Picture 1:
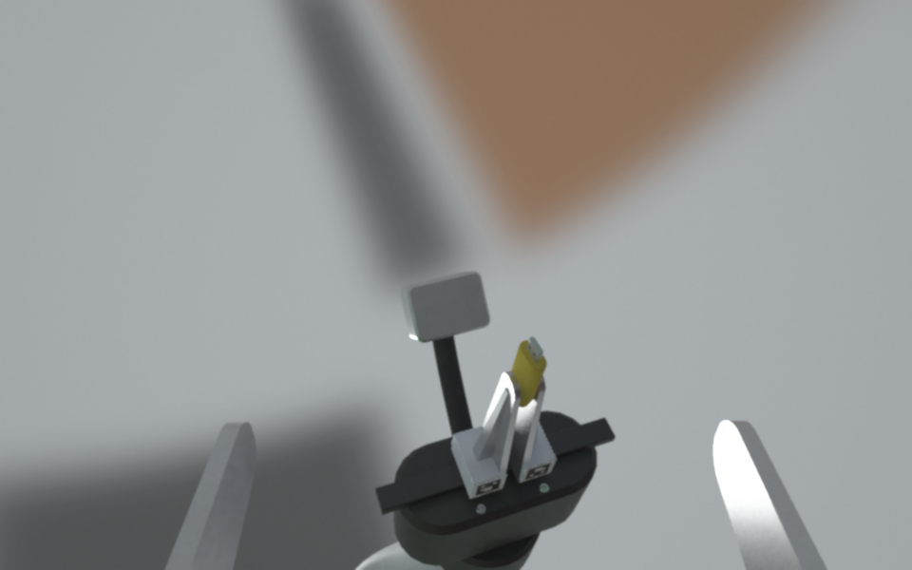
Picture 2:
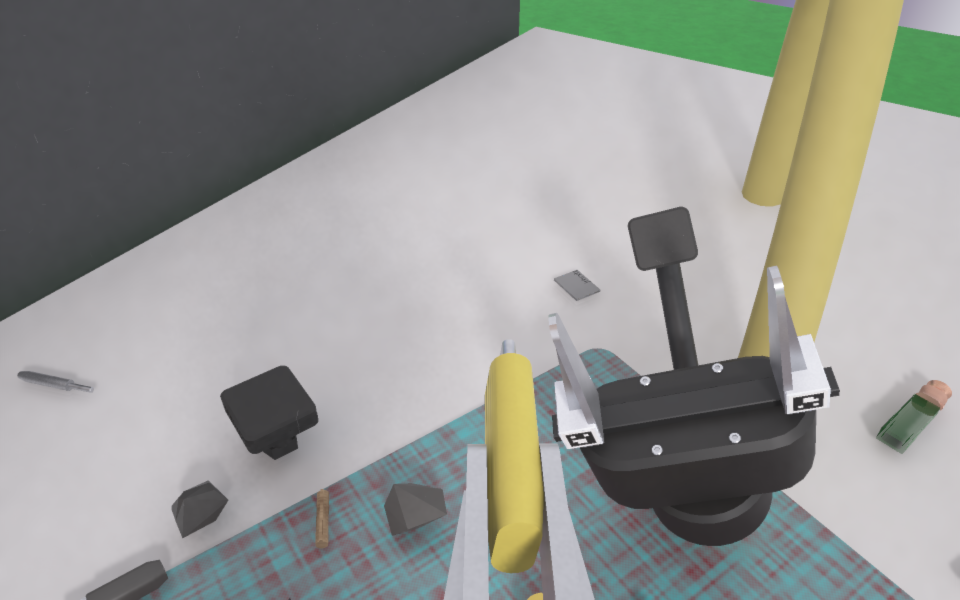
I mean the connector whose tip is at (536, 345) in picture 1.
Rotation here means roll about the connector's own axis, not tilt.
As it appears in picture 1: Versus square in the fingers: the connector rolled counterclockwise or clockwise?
counterclockwise
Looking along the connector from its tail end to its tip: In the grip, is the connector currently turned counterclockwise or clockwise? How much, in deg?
clockwise, 7.3°
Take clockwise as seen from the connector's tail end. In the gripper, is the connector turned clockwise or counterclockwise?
clockwise
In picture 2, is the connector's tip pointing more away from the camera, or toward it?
away
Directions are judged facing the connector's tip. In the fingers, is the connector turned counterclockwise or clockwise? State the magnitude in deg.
counterclockwise, 7.3°
